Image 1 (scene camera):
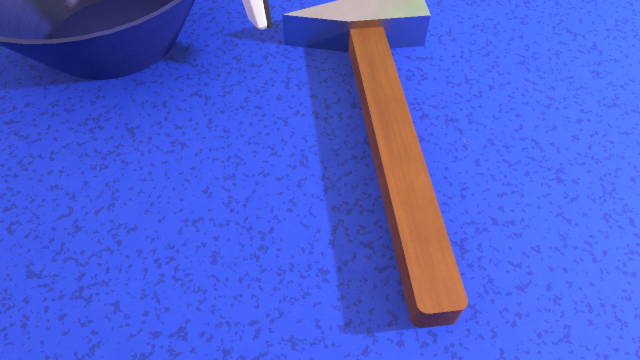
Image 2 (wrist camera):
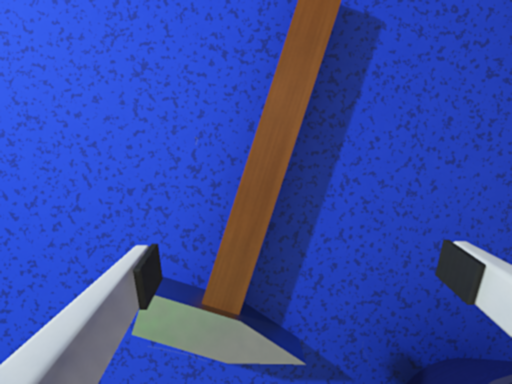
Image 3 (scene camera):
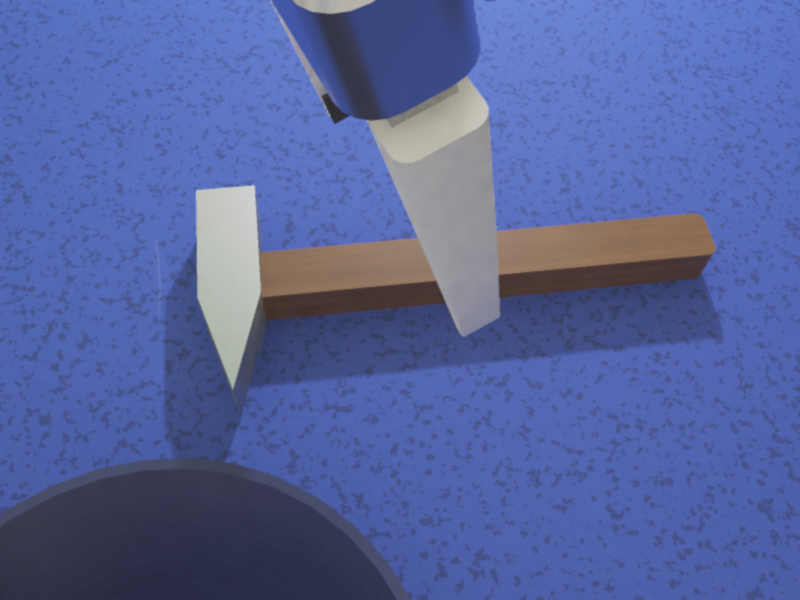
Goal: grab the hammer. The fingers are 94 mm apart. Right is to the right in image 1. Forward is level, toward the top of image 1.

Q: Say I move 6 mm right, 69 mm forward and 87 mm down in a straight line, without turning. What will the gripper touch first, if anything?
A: The hammer
